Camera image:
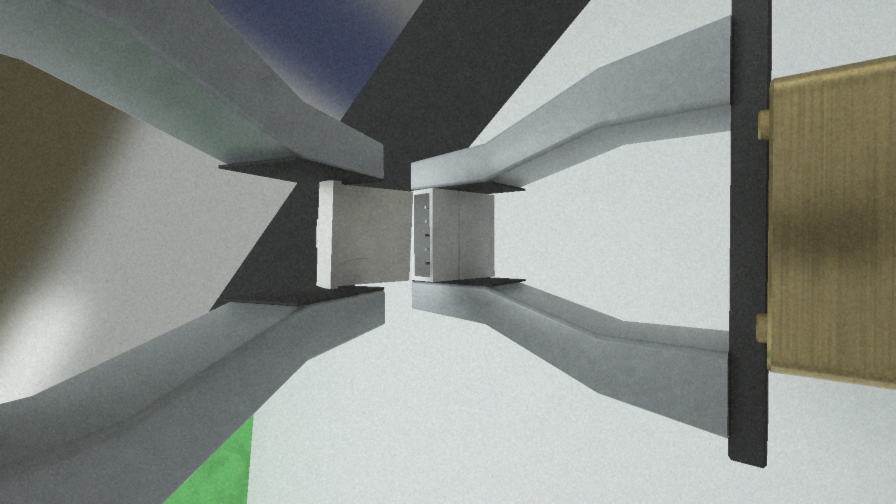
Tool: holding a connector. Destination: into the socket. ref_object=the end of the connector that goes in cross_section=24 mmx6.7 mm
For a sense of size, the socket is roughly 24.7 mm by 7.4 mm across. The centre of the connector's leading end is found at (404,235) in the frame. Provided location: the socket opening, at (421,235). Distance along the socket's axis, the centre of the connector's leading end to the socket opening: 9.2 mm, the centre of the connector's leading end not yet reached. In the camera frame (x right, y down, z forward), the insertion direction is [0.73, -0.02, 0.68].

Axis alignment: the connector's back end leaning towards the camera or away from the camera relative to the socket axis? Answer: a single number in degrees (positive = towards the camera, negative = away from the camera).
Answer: 0
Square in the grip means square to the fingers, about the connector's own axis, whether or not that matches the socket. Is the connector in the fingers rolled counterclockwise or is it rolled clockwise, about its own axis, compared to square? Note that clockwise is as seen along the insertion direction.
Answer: Clockwise
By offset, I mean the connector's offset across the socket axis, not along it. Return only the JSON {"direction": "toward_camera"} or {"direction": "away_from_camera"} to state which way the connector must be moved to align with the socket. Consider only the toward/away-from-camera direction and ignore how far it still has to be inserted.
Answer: {"direction": "away_from_camera"}
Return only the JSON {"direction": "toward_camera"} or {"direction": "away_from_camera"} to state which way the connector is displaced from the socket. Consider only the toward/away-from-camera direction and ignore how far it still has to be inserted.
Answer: {"direction": "toward_camera"}
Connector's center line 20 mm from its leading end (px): (338,234)
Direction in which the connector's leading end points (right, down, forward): [0.74, -0.02, 0.67]
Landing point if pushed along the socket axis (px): (430,236)
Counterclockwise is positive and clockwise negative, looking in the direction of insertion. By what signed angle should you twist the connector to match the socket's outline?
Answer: +5°
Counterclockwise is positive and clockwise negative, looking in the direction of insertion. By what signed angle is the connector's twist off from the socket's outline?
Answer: -5°
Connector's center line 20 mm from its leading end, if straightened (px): (338,235)
